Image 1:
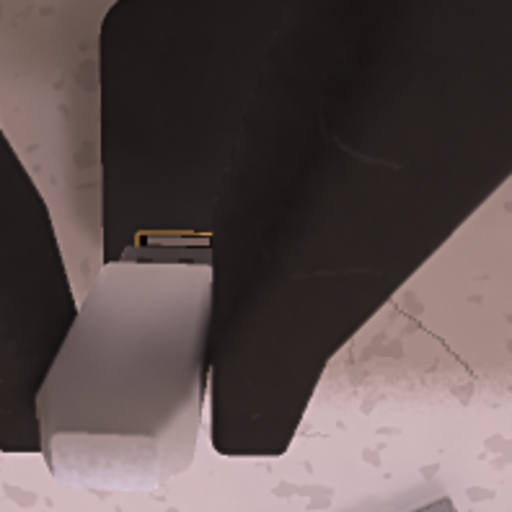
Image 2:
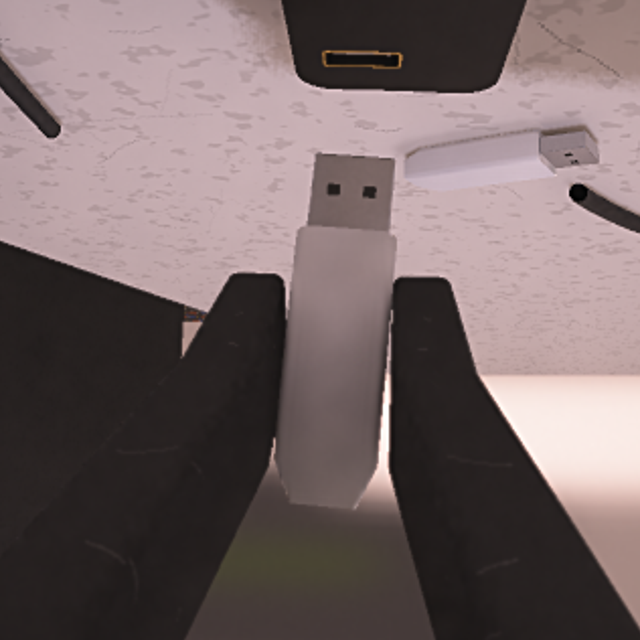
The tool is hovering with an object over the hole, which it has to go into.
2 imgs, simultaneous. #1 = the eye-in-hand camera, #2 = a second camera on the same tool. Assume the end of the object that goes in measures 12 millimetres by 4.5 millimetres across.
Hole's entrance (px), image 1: (178, 248)
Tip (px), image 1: (170, 262)
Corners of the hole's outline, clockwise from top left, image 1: (138, 233), (218, 235), (217, 263), (138, 261)
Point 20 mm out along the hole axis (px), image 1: (171, 299)
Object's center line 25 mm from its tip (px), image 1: (144, 339)
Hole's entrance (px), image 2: (362, 59)
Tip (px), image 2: (355, 160)
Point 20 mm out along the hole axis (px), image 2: (357, 170)
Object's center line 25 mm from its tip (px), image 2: (339, 323)
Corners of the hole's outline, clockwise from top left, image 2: (324, 51), (399, 53), (398, 66), (326, 65)
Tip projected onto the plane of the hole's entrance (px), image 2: (361, 43)
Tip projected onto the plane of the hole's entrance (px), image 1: (177, 214)

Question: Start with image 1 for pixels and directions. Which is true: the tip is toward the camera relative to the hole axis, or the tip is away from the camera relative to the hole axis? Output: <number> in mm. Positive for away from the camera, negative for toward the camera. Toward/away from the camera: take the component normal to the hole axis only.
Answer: -5.5

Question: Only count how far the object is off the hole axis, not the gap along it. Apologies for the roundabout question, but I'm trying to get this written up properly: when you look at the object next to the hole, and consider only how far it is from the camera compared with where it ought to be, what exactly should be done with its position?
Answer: Move it farther from the camera

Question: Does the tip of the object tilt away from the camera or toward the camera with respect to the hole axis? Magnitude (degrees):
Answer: Away, 1 degree

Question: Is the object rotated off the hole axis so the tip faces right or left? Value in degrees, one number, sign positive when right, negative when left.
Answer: +4

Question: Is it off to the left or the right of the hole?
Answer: left

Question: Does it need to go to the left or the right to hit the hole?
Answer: right
